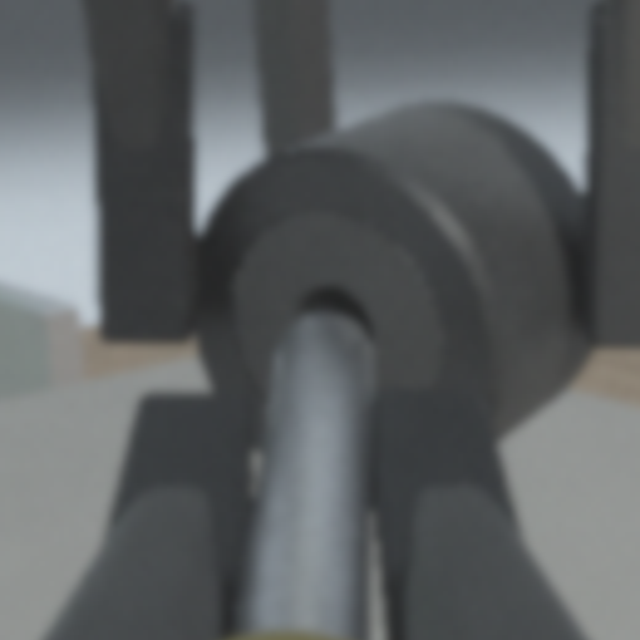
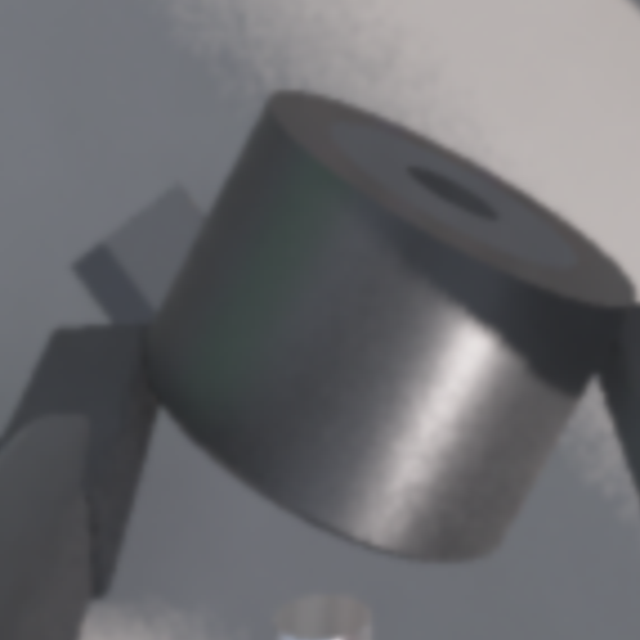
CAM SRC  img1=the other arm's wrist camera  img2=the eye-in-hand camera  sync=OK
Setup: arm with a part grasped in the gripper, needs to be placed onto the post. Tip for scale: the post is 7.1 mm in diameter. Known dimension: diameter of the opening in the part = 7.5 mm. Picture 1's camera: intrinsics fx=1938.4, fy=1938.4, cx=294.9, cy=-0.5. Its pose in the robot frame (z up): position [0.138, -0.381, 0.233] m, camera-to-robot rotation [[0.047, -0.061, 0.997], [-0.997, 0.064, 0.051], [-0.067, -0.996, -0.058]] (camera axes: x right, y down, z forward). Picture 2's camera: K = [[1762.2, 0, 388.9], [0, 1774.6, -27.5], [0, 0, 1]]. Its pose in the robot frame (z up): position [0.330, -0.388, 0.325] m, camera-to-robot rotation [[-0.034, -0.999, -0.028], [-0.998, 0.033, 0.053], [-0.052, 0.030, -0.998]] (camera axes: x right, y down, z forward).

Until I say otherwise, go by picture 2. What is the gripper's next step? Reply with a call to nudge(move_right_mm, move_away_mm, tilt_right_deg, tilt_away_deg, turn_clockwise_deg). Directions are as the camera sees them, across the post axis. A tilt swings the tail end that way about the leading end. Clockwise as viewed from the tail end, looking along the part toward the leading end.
nudge(-0.4, -1.7, -30, 3, 0)
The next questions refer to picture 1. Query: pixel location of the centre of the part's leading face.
[333, 329]
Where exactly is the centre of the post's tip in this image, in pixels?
[325, 359]
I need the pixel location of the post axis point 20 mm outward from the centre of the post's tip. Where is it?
[331, 282]
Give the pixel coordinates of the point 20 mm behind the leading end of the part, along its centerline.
[449, 265]
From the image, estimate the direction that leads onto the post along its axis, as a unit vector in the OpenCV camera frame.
[-0.04, 0.14, -0.99]
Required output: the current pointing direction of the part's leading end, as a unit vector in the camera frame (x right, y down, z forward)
[-0.53, 0.14, -0.83]
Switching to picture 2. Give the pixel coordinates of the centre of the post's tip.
[322, 617]
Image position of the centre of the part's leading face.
[320, 441]
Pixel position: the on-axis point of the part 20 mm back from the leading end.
[448, 202]
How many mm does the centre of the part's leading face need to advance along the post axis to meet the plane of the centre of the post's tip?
12.5 mm
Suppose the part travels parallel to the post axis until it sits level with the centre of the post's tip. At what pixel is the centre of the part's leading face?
[327, 606]
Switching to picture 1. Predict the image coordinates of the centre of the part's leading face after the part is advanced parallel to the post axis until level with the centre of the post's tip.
[329, 382]
